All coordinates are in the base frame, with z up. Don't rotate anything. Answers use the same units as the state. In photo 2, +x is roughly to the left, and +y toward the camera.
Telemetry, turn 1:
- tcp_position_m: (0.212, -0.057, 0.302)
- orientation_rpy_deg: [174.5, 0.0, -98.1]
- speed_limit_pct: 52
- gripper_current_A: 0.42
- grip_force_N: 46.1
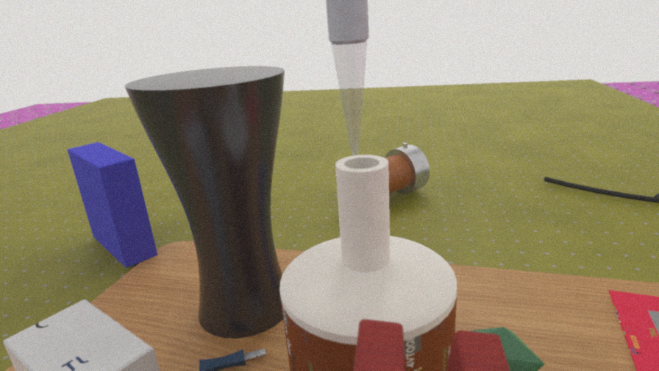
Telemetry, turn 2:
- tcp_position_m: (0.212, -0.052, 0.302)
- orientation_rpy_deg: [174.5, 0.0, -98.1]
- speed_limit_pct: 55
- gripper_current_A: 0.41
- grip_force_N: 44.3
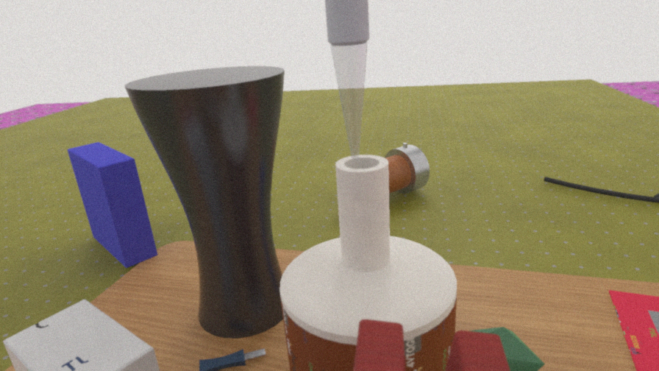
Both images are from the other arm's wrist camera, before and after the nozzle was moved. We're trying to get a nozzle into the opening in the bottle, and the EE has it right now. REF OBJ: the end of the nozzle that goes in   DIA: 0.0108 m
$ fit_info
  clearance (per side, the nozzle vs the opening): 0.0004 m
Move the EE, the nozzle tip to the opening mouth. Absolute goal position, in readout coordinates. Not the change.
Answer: (0.210, -0.055, 0.299)
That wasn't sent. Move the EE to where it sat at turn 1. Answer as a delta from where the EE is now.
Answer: (0.000, -0.005, 0.000)
